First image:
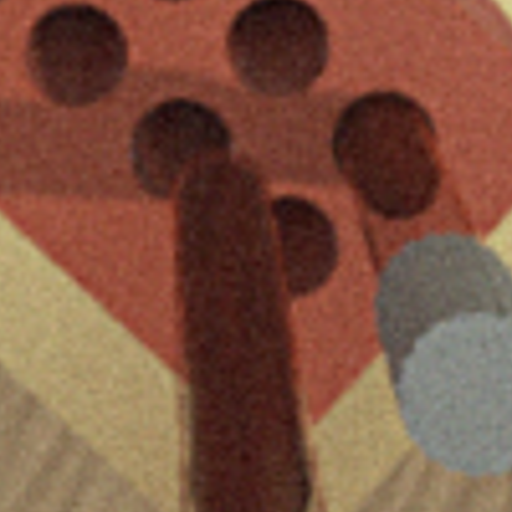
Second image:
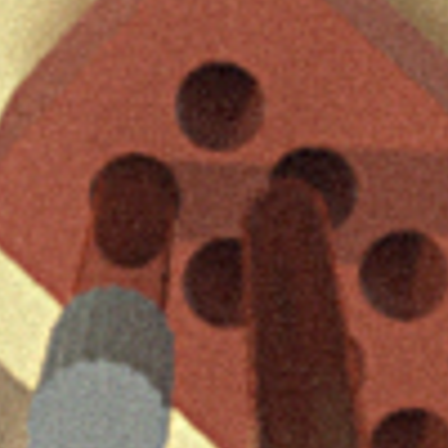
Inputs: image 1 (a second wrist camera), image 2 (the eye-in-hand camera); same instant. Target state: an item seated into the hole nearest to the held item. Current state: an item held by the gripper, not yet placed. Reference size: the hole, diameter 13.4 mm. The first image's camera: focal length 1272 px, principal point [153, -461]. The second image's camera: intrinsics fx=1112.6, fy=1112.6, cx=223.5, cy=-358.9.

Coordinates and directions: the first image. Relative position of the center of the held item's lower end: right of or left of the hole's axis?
Right
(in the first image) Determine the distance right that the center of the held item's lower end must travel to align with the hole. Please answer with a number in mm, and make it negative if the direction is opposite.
-4.4
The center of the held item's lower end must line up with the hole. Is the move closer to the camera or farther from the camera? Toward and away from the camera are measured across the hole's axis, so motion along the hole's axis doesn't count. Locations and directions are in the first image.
Closer
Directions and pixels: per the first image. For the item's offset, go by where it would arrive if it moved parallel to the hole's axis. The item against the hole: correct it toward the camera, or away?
toward the camera
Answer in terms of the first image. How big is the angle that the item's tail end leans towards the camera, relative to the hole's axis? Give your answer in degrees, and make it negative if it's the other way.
0
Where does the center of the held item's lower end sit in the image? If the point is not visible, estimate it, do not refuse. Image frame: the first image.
[220, 193]
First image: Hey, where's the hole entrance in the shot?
[181, 151]
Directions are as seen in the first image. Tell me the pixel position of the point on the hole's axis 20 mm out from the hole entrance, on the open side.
[185, 237]
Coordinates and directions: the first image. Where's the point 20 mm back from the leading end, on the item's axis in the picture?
[231, 293]
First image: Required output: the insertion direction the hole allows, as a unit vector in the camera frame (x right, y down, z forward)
[0.00, 0.00, 1.00]
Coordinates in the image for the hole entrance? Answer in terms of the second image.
[312, 191]
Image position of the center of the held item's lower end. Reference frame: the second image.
[284, 216]
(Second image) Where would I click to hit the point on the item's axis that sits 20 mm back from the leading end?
[293, 303]
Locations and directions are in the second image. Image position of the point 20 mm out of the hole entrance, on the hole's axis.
[324, 269]
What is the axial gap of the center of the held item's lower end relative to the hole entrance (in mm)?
8.9
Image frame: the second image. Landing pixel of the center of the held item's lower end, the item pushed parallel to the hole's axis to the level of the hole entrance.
[281, 185]
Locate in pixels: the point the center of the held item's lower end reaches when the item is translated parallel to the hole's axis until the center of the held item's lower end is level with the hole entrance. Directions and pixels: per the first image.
[217, 157]
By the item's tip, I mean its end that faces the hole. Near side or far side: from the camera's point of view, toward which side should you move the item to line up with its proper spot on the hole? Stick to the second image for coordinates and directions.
Far side
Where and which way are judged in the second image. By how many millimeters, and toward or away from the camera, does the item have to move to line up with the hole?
1.4 mm away from the camera.
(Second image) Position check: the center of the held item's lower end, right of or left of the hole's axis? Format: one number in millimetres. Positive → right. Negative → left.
-4.3
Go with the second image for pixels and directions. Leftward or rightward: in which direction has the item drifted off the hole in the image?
Leftward
